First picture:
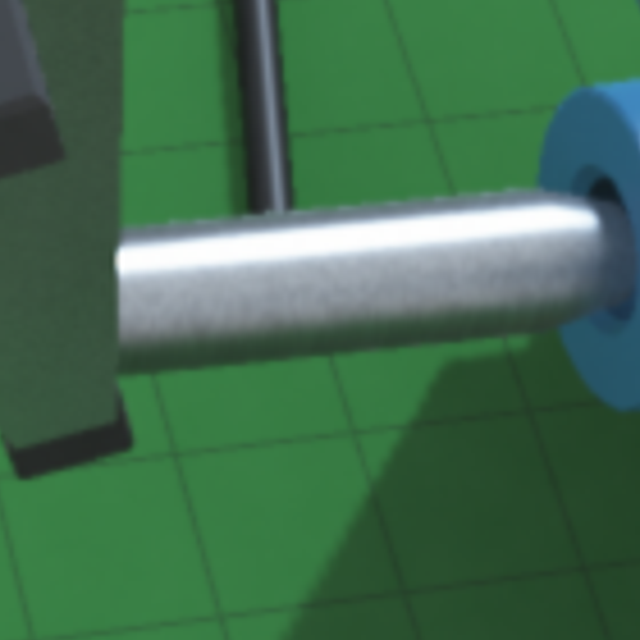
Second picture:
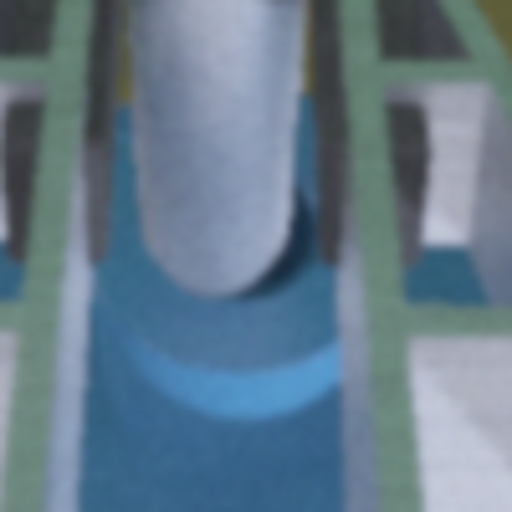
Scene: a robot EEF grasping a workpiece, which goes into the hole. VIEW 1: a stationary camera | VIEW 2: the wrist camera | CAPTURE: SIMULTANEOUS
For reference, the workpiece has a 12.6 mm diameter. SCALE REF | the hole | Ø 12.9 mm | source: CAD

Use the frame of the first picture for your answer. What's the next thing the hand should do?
Tilt the workpiece's tail end 2 degrees down in the image, pivoting on its tip. Move the workpiece 4 mm farther from the camera. Then guide it straight in.
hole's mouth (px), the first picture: (600, 250)
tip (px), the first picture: (616, 252)
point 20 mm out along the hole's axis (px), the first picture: (387, 281)
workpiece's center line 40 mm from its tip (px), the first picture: (177, 296)
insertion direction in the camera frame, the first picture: [0.97, -0.14, 0.22]
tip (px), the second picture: (213, 252)
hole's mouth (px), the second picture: (242, 221)
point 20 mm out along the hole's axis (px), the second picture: (238, 112)
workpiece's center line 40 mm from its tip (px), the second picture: (215, 29)
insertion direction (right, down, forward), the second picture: [0.03, 0.53, 0.85]
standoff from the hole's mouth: 0 mm
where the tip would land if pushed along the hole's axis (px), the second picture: (213, 254)
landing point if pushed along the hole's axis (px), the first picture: (619, 252)
